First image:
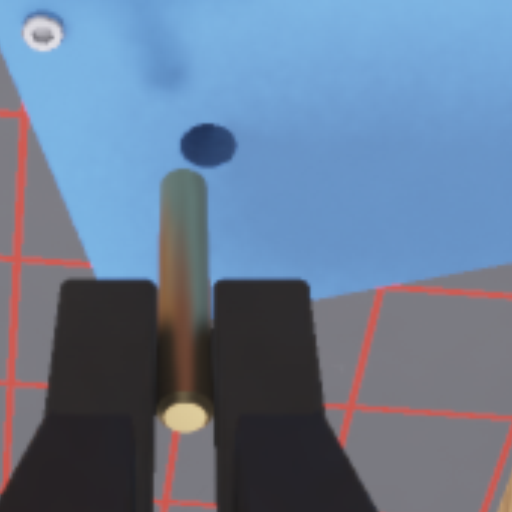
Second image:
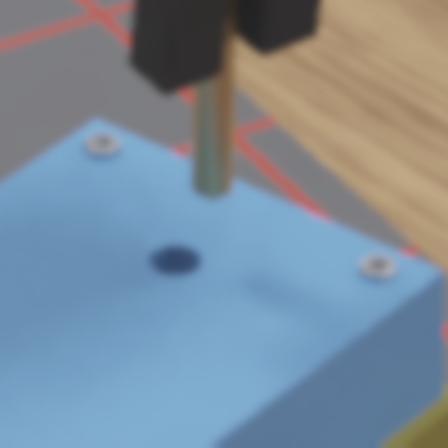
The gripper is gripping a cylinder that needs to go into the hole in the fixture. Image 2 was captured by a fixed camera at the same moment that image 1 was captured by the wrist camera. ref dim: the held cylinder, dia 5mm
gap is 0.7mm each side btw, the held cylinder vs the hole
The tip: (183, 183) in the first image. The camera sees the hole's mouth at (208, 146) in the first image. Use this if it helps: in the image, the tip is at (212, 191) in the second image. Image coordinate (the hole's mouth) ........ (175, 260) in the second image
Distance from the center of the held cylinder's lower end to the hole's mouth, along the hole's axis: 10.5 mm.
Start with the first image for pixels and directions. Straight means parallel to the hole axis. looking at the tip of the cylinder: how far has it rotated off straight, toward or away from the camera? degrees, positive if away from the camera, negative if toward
+3°
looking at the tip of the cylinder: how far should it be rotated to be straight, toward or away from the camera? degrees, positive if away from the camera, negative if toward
-3°
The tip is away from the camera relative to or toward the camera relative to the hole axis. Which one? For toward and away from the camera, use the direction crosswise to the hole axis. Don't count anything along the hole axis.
Toward
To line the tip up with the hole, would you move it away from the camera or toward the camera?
Away
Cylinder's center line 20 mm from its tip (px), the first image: (184, 318)
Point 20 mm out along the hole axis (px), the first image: (210, 274)
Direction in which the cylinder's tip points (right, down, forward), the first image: [-0.01, -0.53, 0.85]
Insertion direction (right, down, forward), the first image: [0.00, -0.57, 0.82]
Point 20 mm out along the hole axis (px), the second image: (173, 116)
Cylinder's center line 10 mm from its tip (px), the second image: (213, 120)
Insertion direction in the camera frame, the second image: [0.04, 0.91, 0.41]
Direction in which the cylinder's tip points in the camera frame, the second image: [0.02, 0.89, 0.45]
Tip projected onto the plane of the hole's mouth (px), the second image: (213, 266)
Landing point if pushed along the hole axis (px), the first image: (183, 120)
